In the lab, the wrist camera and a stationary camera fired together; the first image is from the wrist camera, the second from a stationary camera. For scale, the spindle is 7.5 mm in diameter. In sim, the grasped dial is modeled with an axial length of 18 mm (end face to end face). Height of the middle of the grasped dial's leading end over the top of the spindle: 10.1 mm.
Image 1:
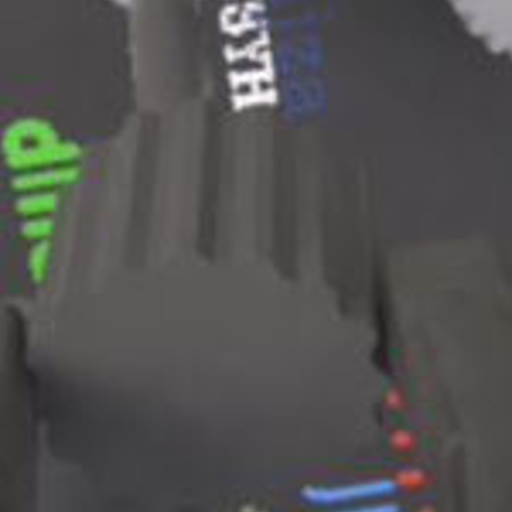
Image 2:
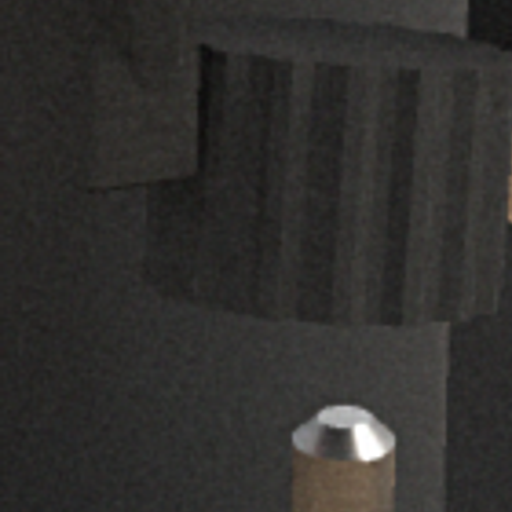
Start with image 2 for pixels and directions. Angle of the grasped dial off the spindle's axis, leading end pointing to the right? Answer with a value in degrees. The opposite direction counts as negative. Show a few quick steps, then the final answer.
Leading end at [323, 290]
10 mm back along its center line: [332, 155]
If it were straight, that would be at [327, 161]
The difference has a component of 5.5 px to the right
At about 14.21 px/mm, that's 5.5 / 14.21 = 0.4 mm
Its tail end leans asin(0.4 / 10) = 2° that way, so its leading end points to the left
Final answer: -2
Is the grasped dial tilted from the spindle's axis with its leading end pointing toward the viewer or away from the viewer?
toward
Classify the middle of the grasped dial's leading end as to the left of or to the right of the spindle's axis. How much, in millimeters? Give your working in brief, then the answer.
Leading end at [323, 290], spindle at [344, 416]
Gap along the axis ≈ 10.1 mm
Pushed straight on, it lands at [319, 417]
Its miss has a component of 25.3 px to the left
Scale that way ≈ 13.85 px/mm
Offset = 25.3 / 13.85 = 1.8 mm
Final answer: left, 1.8 mm
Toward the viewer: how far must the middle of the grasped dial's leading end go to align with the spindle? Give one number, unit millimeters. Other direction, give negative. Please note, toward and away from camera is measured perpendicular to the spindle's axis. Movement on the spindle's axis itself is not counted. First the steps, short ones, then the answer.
Image 2: leading end at [323, 290], spindle at [344, 416]
Image 1: leading end at [215, 232], spindle at [185, 170]
Let g be the gap along the axis, d the offset away from image 2's camera, and s the offset to the right in image 2
s ≈ -1.8 mm
In image 2 it looks 9.2 mm out along the axis: 0.91 g + 0.41 d = 9.2
In image 1 it looks 5.2 mm out along the axis: 0.45 g + 0.79 d - 0.42 s = 5.2
Solving: g = 10.2 mm, d = -0.2 mm
Final answer: -0.2
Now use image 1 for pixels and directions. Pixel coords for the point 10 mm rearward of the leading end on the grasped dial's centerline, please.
[210, 315]
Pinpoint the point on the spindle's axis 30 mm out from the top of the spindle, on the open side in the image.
[211, 367]
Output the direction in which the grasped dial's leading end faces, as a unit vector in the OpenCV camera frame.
[0.00, -0.58, 0.81]
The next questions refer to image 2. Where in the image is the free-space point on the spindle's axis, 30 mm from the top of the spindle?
[357, 31]
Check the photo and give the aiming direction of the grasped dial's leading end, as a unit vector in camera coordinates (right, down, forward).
[-0.11, 0.98, 0.19]
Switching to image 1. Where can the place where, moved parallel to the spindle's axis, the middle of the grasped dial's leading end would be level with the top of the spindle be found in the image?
[205, 174]
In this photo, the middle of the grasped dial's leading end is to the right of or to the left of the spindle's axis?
right
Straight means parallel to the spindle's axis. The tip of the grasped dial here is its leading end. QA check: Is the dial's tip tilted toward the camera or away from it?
The tip is tilted 9° toward the camera.
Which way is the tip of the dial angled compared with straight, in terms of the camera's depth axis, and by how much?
Toward the camera, 9°
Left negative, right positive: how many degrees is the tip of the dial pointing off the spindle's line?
7°
